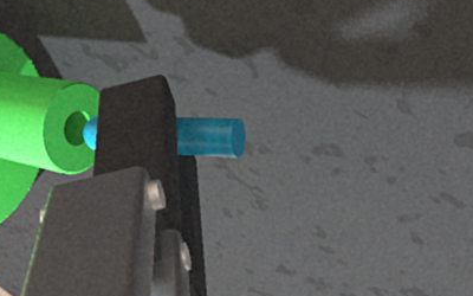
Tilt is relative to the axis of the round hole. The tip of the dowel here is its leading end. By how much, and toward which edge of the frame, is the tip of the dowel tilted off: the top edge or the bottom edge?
7° toward the bottom edge
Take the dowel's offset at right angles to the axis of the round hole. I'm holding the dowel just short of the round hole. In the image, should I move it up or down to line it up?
up
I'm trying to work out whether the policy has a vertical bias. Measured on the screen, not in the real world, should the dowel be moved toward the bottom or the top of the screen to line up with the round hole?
Top
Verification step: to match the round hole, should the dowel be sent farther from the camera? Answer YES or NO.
YES
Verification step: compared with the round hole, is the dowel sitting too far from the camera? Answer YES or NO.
NO
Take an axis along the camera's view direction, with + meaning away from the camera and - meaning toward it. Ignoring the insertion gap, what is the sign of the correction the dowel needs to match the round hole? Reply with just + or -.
+
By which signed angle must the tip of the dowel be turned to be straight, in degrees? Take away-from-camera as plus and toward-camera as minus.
+14°
